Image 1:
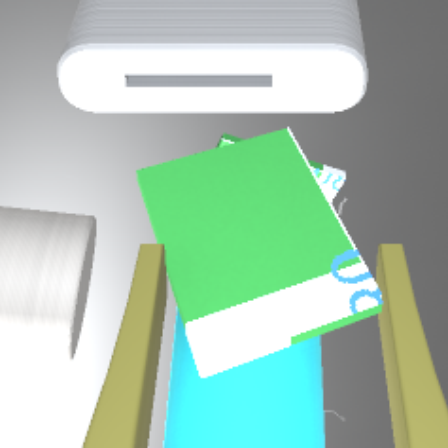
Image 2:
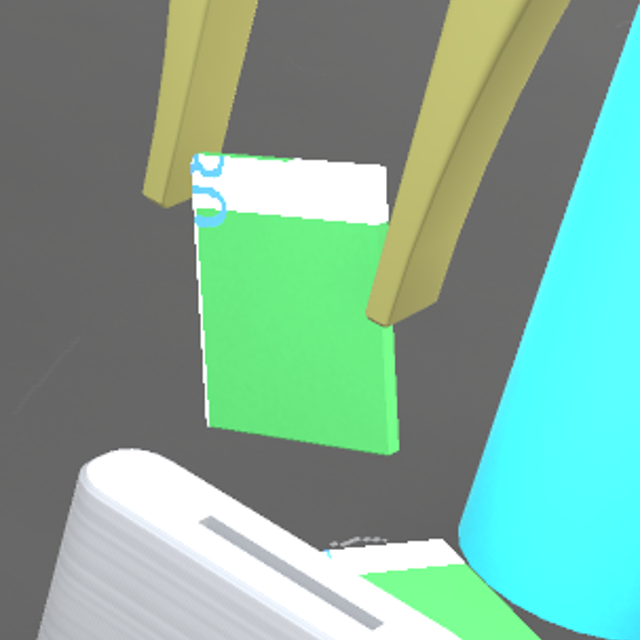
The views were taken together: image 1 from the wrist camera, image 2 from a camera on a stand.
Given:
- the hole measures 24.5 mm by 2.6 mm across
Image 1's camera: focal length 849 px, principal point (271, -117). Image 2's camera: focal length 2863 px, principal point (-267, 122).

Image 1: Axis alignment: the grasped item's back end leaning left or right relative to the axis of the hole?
Right
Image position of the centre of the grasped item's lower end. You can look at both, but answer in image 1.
(214, 152)
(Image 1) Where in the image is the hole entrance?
(198, 81)
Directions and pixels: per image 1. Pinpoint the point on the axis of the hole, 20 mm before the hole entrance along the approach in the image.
(188, 171)
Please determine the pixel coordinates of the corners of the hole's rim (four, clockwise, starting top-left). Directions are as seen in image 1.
(124, 74), (272, 74), (272, 87), (126, 87)
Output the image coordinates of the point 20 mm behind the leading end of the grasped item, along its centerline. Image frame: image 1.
(261, 258)
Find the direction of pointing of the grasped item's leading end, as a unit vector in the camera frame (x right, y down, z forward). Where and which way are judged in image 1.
[-0.36, -0.44, 0.82]
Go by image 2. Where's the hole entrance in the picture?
(289, 571)
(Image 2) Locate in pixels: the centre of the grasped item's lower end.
(300, 439)
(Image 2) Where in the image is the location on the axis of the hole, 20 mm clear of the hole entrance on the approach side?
(333, 423)
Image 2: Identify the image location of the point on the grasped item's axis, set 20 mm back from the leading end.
(291, 265)
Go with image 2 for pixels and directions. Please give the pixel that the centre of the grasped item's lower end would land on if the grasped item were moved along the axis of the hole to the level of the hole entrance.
(267, 554)
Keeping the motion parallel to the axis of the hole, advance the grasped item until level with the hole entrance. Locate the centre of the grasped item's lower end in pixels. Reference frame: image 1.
(220, 83)
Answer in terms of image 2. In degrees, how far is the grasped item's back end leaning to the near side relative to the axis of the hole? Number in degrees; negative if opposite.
-11
